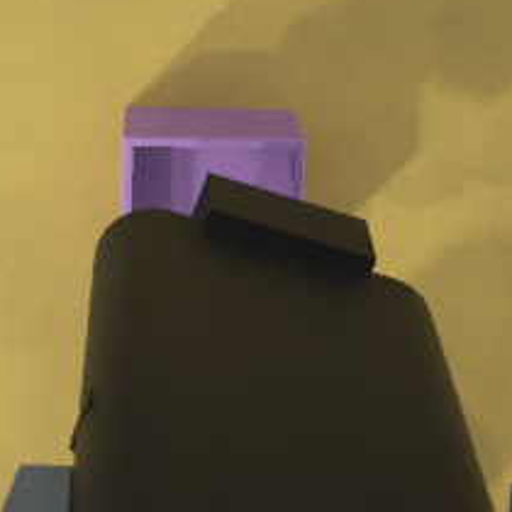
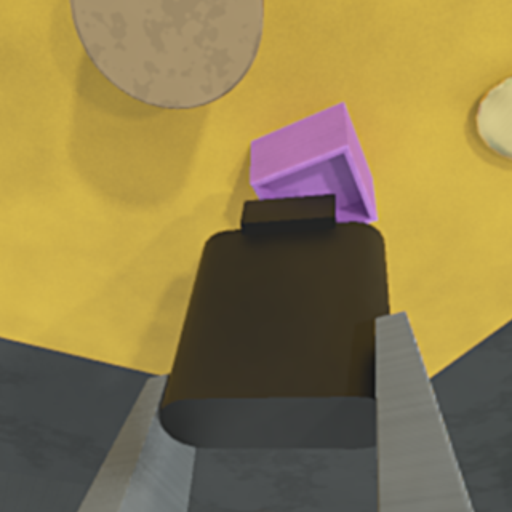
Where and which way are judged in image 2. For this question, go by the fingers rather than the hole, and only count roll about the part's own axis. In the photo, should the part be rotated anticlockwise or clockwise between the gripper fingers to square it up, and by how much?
It should be rotated 17° anticlockwise between the fingers.

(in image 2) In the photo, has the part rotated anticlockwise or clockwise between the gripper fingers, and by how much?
It has rotated 17° clockwise between the fingers.

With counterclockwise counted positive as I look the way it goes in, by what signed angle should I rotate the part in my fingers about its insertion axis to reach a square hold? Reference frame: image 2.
17°

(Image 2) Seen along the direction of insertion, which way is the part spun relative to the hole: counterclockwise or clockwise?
It's spun clockwise.

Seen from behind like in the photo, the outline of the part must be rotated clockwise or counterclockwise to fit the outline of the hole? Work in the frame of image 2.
counterclockwise

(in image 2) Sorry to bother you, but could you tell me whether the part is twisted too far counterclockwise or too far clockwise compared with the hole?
Clockwise

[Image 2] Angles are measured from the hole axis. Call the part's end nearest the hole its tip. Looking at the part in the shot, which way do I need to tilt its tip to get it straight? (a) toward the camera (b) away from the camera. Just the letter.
a

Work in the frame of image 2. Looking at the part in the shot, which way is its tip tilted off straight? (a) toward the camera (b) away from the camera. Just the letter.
b

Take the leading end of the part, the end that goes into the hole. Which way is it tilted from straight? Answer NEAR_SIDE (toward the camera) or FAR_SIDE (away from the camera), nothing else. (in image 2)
FAR_SIDE

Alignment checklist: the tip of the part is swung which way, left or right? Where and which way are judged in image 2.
right

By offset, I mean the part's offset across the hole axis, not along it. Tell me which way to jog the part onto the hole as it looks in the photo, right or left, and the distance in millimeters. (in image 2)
Right, 7.0 millimeters

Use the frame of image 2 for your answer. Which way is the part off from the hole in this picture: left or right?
left

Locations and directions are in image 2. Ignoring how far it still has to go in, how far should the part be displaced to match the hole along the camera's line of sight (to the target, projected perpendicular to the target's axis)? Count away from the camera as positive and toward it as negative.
-0.9 mm

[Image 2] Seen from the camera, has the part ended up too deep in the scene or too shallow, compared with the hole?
Too deep

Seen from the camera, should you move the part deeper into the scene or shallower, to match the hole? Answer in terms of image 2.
Shallower
